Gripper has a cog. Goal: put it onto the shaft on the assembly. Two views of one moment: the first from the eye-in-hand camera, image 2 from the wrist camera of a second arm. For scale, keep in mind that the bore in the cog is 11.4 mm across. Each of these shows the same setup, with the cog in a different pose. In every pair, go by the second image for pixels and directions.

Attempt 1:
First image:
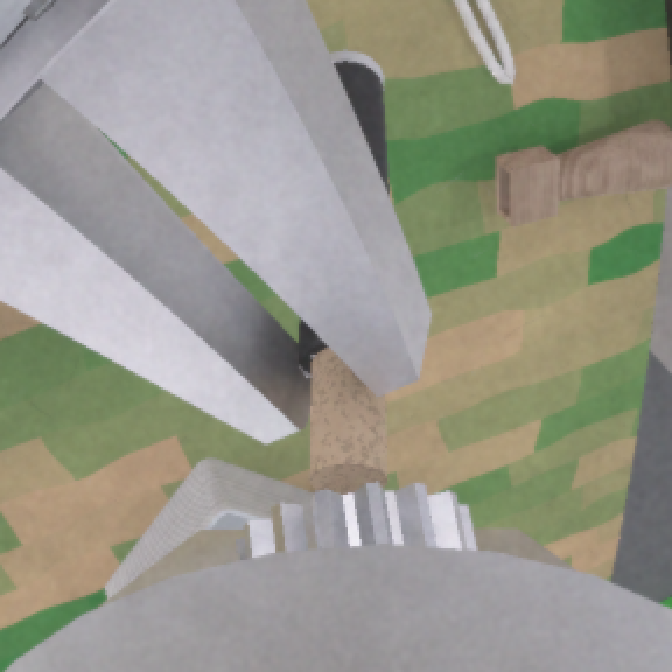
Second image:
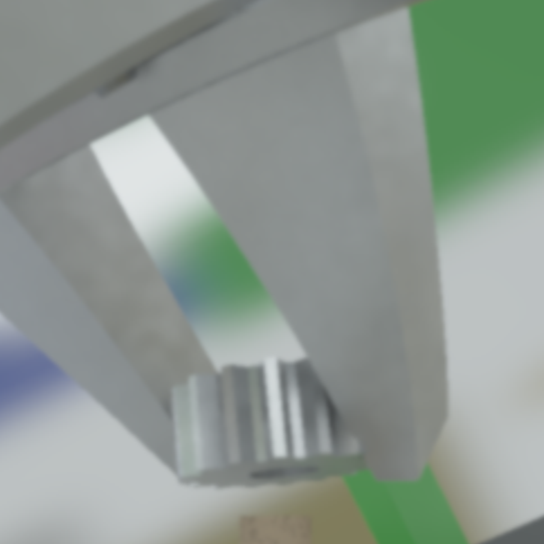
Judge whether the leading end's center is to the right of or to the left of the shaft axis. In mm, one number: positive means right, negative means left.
1.2
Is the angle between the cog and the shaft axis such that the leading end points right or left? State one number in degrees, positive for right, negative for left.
6

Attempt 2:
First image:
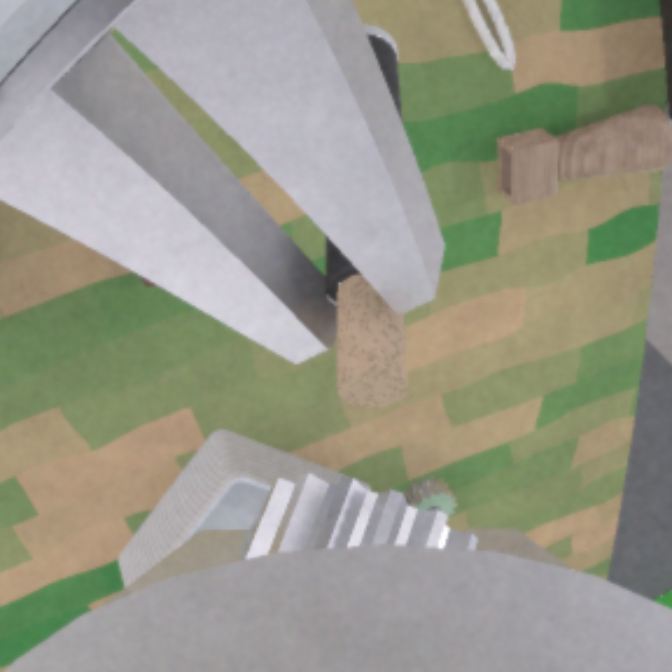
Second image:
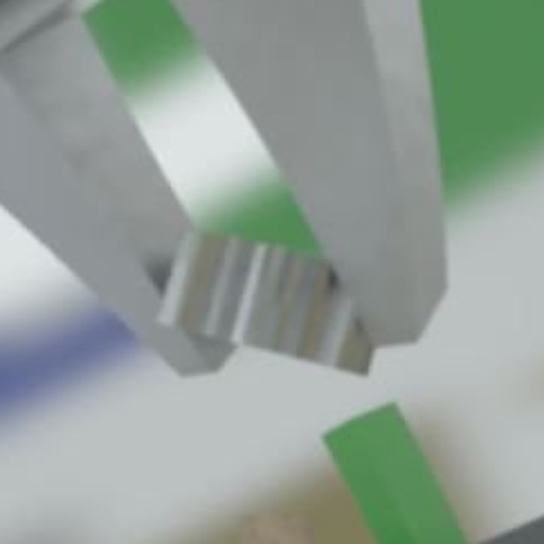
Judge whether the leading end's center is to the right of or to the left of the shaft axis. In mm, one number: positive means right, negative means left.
-2.0
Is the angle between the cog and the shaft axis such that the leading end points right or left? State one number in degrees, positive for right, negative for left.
-15

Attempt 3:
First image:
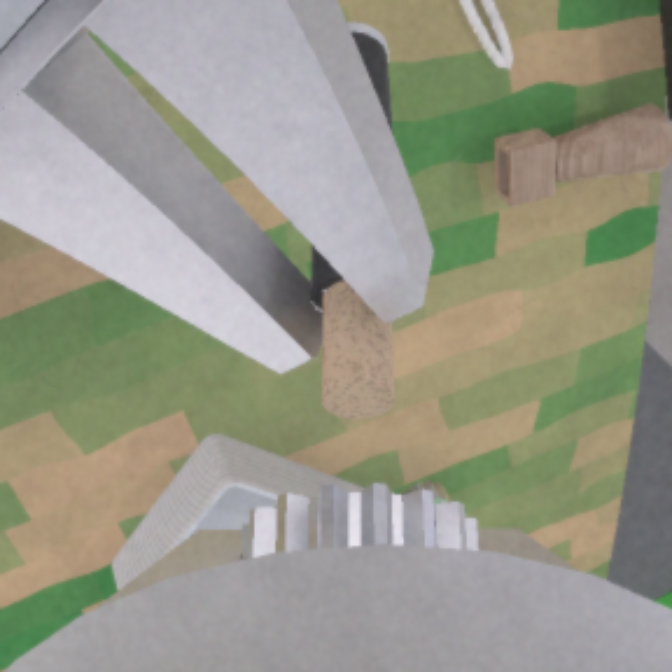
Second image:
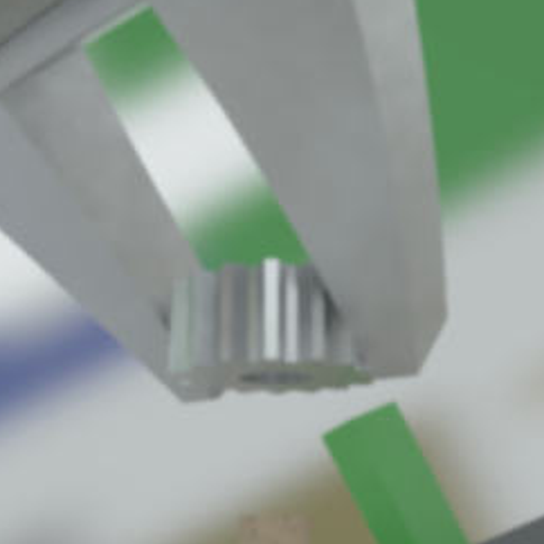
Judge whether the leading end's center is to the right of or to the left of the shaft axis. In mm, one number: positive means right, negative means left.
0.0
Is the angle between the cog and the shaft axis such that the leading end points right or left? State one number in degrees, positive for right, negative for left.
0

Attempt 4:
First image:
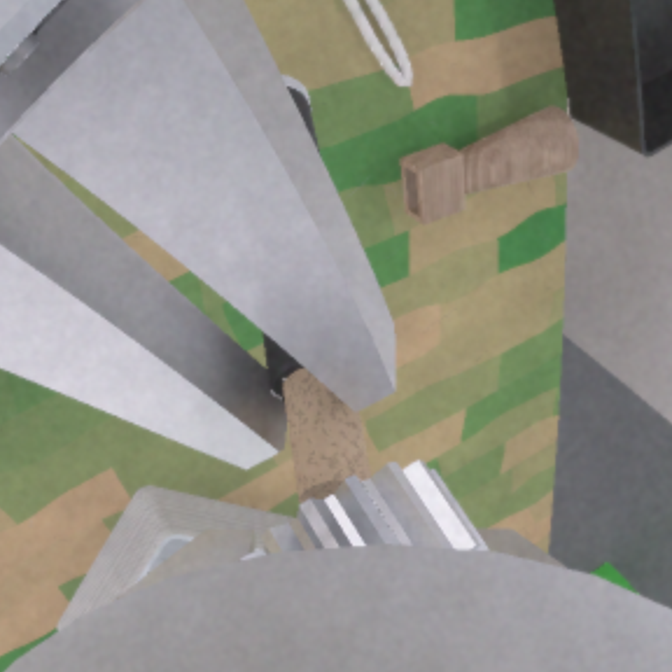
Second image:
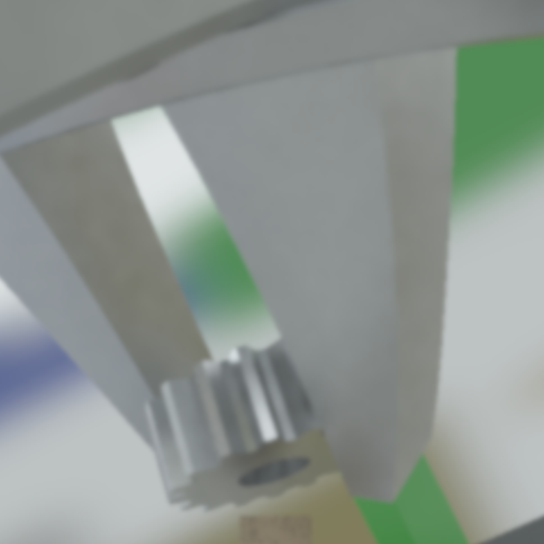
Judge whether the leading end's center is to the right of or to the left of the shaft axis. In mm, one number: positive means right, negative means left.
-0.2
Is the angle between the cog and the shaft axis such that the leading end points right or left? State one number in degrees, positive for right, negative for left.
17
